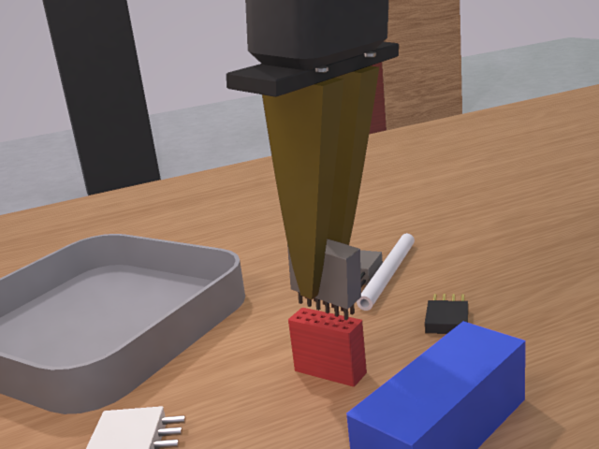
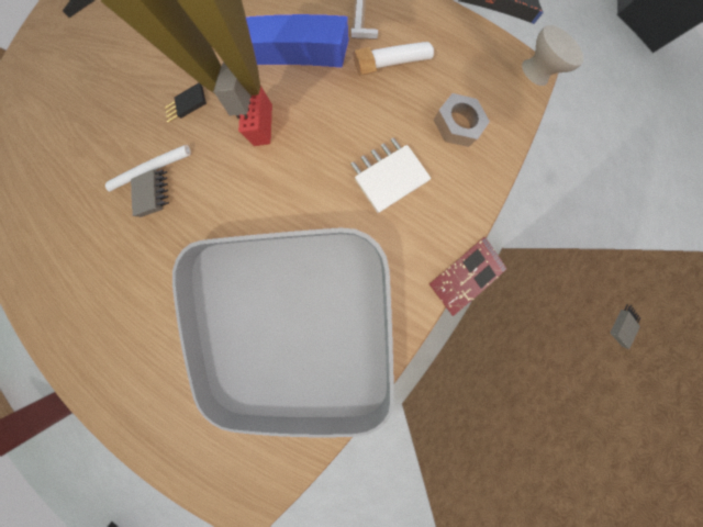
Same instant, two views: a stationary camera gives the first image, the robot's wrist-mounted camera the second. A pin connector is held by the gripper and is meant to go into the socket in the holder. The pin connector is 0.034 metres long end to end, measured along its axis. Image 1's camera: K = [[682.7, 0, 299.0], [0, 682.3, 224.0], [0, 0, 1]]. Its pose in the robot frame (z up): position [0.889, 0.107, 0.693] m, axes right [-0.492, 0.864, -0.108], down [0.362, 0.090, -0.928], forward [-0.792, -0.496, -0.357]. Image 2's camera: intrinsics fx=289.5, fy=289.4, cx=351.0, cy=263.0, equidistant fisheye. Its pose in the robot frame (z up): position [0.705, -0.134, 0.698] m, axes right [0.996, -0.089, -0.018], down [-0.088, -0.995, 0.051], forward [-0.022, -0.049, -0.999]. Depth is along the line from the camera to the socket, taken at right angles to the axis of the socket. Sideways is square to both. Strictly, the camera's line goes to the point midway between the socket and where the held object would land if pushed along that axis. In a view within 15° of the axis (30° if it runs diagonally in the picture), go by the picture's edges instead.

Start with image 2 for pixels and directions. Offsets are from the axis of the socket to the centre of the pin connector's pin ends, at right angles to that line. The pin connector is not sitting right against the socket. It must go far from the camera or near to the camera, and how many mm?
Near to the camera, by 1.2 mm.
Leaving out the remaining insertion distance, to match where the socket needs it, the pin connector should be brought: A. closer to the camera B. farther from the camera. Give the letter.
A
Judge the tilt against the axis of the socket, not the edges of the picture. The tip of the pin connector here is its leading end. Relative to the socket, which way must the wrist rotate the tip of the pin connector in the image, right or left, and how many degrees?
Right, 6 degrees
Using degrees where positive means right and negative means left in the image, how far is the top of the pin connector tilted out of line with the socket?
6°
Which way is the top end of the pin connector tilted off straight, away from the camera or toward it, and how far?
Away from the camera, 3 degrees
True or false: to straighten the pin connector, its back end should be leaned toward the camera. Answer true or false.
true
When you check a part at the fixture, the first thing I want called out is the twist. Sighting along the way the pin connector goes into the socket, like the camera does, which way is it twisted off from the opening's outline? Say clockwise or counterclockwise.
clockwise
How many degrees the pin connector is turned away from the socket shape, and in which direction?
4° clockwise
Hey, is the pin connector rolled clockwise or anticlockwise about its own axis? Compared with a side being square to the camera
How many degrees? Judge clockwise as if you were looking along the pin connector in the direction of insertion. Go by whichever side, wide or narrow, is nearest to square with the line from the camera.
Clockwise, 30°
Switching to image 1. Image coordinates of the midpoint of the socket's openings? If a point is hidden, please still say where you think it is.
[324, 319]
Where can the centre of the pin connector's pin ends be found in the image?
[326, 308]
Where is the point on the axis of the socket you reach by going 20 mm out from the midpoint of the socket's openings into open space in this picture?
[320, 281]
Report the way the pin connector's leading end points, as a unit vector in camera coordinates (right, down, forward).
[0.06, 0.89, 0.46]
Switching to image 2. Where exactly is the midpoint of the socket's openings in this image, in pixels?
[249, 107]
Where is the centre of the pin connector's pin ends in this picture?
[246, 100]
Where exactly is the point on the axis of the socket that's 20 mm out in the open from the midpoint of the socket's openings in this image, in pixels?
[238, 92]
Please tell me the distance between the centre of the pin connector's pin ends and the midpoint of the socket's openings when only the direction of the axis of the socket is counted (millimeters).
6.4 mm
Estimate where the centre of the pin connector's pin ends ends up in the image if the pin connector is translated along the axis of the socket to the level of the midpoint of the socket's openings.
[249, 105]
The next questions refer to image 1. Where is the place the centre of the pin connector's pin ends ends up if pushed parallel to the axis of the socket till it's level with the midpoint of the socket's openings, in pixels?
[327, 320]
